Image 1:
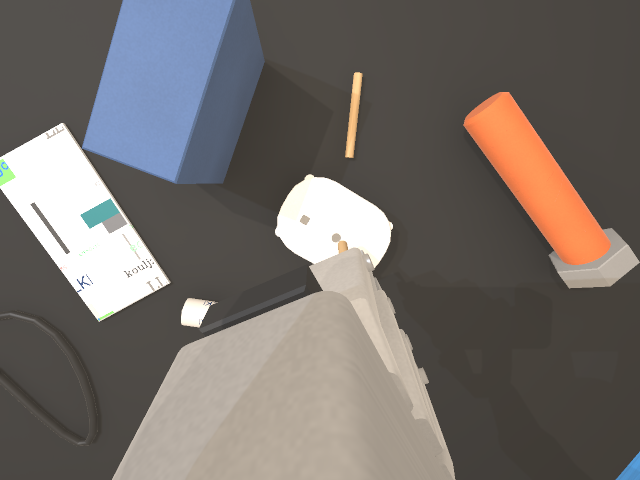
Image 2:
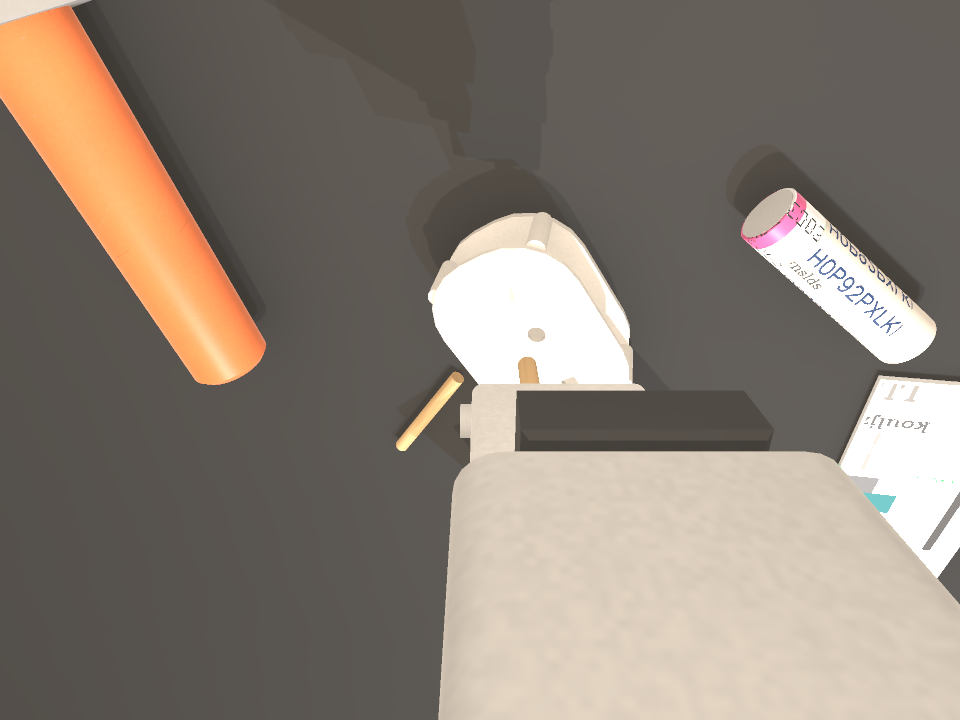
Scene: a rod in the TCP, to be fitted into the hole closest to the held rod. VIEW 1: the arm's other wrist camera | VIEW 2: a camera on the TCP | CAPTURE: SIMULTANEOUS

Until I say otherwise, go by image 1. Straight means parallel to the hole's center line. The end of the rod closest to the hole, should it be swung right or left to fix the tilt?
It should be swung left.

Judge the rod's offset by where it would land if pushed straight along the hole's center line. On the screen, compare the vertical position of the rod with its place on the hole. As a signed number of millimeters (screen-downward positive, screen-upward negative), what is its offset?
+1 mm

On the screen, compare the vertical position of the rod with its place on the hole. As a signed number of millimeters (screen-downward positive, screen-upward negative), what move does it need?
-1 mm

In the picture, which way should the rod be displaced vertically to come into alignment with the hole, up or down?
Up

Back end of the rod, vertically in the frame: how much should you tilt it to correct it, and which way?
16°, up

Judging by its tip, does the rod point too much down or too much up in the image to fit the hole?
up

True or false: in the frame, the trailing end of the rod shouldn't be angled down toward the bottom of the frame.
True

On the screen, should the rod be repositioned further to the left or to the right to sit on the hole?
It should be repositioned further to the left.

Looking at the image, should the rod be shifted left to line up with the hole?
Yes
